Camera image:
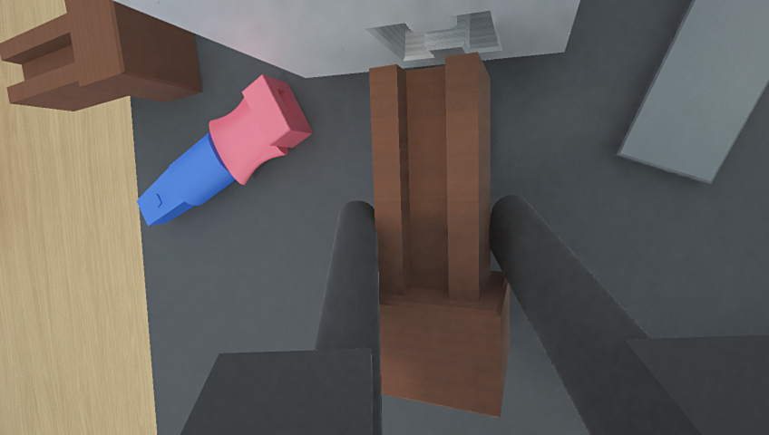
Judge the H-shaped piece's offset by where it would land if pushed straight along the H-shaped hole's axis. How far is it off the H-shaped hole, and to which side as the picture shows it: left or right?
1.3 mm to the left

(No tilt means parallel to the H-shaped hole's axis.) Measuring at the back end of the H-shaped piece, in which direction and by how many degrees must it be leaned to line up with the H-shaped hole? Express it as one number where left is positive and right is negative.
+2°

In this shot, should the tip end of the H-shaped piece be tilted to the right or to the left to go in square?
It should be tilted to the right.

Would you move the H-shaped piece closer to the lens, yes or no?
Yes

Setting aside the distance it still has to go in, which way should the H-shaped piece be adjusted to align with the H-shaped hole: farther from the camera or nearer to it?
Nearer
